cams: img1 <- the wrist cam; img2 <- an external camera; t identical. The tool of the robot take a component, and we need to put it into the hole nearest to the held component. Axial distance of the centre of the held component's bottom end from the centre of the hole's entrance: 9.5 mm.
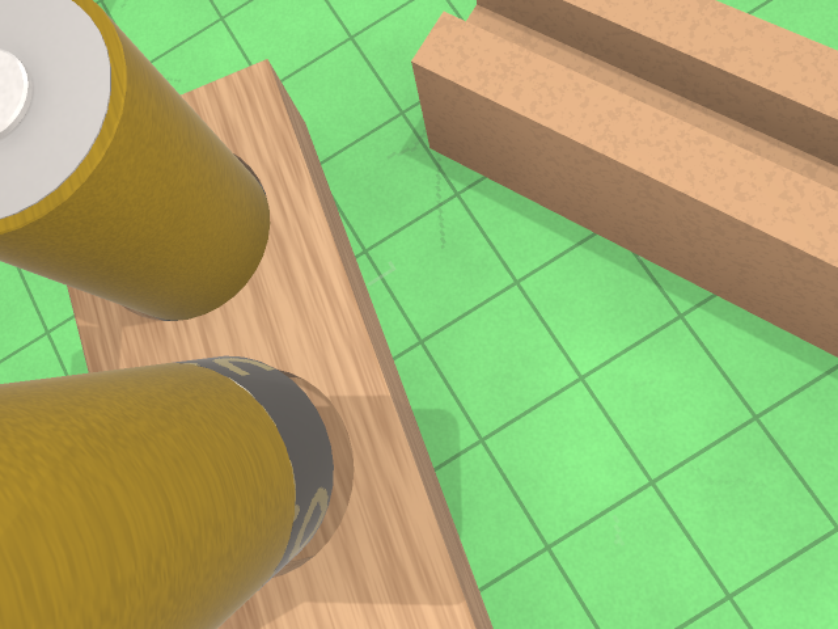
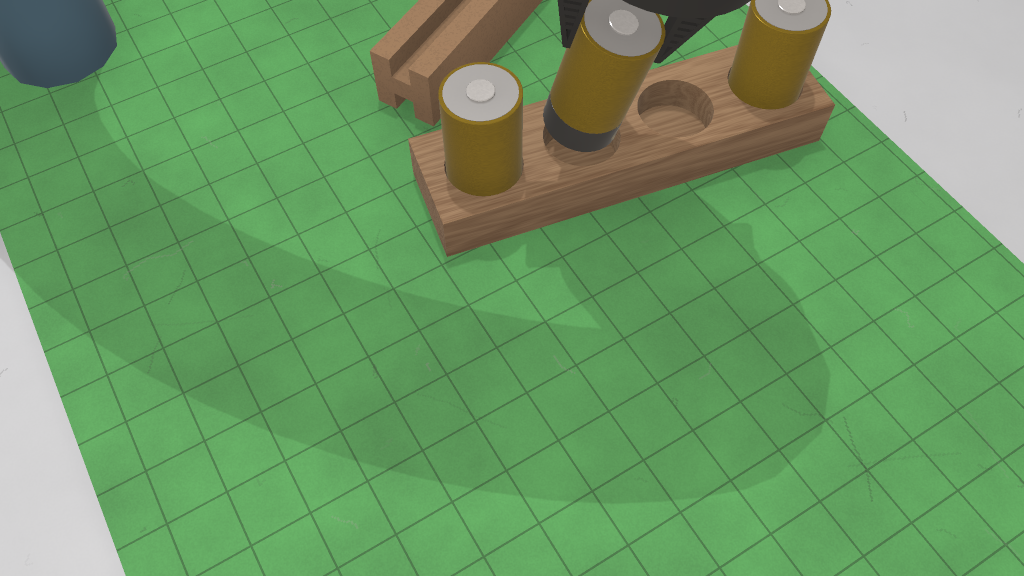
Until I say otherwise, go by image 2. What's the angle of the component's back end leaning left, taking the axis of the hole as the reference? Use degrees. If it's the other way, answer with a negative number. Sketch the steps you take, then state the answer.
Tip at (580, 120)
50 mm back along its center line: (614, 43)
If it were straight, that would be at (588, 31)
The difference has a component of 26.8 px right
At about 2.63 px/mm, that's 26.8 / 2.63 = 10.2 mm
Its back end leans asin(10.2 / 50) = 12° that way, so its tip points left
Final answer: -12
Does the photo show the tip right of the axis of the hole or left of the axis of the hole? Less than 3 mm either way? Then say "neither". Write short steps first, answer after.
Tip at (580, 120), hole at (581, 135)
Gap along the axis ≈ 9.5 mm
Pushed straight in, it lands at (578, 134)
Its miss has a component of 3.0 px left
Scale that way ≈ 2.28 px/mm
Offset = 3.0 / 2.28 = 1.3 mm
Final answer: neither
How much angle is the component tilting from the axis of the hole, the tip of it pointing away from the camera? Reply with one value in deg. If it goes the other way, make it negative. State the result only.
+5
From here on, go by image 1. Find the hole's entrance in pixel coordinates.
(252, 470)
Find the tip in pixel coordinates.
(231, 464)
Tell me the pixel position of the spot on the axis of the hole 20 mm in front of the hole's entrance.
(196, 477)
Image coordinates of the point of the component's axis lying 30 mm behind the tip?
(84, 533)
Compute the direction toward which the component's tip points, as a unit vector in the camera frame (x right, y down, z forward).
[0.21, 0.00, 0.98]
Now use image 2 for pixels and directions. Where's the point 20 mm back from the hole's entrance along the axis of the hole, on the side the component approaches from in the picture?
(584, 103)
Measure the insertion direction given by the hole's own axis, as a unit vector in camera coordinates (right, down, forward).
[0.00, 0.52, 0.86]
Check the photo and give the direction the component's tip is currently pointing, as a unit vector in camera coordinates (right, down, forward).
[-0.19, 0.41, 0.89]
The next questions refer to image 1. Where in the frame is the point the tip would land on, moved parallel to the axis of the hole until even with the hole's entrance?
(254, 462)
